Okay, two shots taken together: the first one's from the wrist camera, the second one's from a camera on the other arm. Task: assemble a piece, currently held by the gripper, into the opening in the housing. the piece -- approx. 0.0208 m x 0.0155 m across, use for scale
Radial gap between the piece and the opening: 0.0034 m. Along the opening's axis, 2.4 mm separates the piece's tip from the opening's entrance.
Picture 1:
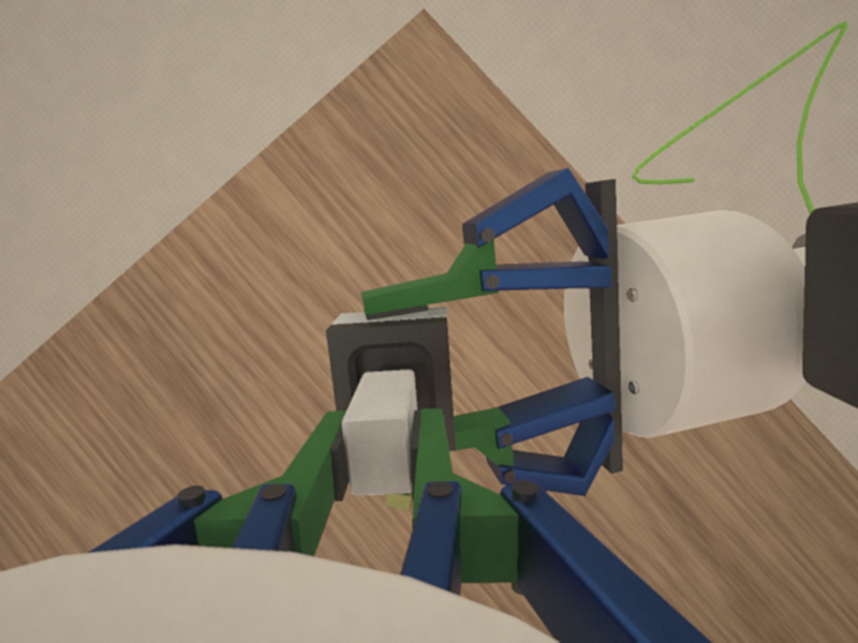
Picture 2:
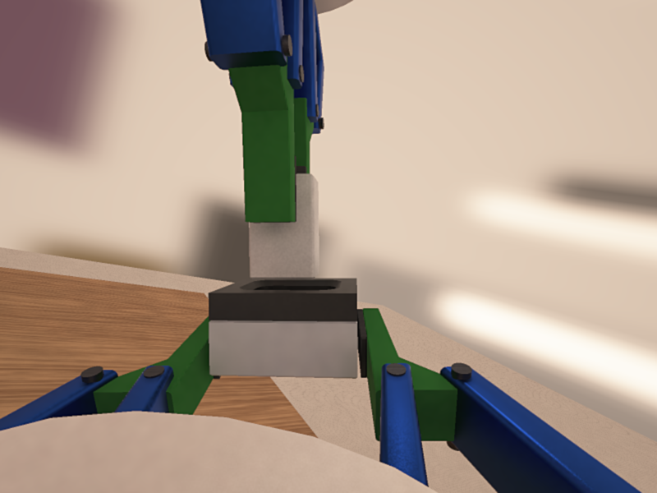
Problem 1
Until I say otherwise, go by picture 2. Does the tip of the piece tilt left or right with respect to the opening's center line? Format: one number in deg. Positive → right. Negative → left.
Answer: 0
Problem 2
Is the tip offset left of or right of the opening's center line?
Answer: Left
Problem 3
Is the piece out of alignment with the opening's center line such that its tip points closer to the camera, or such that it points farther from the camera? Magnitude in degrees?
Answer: 0 deg
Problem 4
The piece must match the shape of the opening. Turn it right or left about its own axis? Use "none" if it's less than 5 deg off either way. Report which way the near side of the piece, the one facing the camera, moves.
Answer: none
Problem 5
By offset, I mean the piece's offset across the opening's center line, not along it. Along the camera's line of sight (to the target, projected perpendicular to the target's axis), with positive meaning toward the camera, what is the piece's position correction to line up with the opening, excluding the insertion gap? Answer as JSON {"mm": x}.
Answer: {"mm": 0.9}
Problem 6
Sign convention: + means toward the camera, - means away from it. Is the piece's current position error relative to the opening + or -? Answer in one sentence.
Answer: The error is -.
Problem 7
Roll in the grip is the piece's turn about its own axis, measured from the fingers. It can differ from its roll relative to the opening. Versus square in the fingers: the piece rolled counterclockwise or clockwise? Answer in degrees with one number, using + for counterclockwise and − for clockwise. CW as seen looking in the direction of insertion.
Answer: 2
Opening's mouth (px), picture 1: (392, 392)
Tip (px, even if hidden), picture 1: (391, 402)
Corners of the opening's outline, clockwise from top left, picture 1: (352, 352), (425, 347), (431, 430), (361, 434)
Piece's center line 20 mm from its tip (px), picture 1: (383, 432)
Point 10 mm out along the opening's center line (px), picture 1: (389, 405)
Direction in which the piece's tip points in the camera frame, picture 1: [0.02, -0.23, 0.97]
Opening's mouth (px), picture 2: (293, 284)
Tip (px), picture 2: (286, 276)
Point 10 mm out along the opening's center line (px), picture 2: (292, 254)
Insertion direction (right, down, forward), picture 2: [0.01, 1.00, 0.03]
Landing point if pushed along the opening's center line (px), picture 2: (286, 284)
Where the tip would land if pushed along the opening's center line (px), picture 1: (392, 399)
